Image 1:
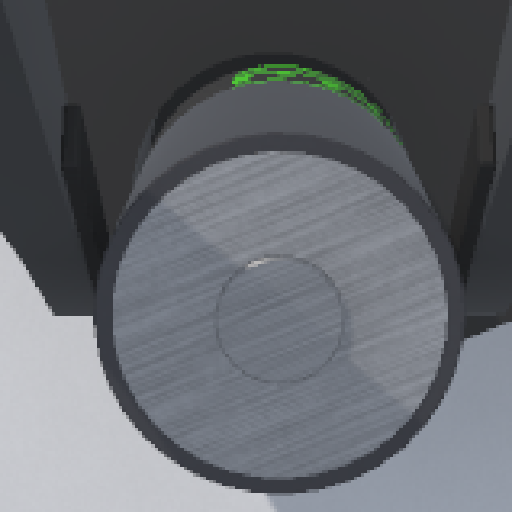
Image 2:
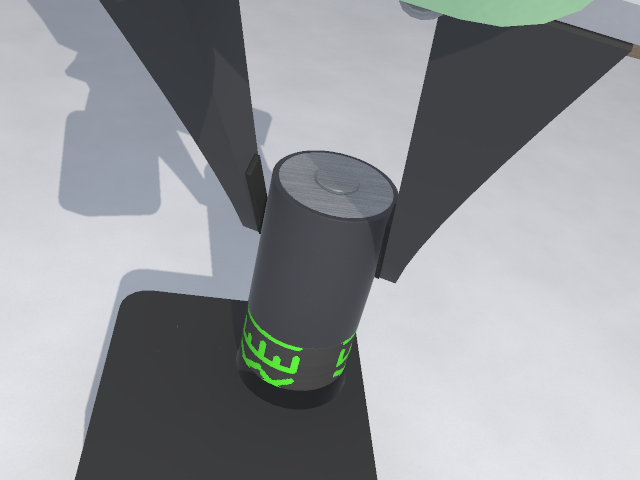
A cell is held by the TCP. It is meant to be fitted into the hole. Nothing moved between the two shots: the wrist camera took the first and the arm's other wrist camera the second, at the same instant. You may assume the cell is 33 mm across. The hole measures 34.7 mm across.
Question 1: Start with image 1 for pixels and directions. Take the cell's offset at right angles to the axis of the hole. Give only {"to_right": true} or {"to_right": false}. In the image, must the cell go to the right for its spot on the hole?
{"to_right": false}
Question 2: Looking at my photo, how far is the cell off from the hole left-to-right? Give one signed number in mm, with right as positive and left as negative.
+0.6 mm
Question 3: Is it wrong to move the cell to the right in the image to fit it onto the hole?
Yes
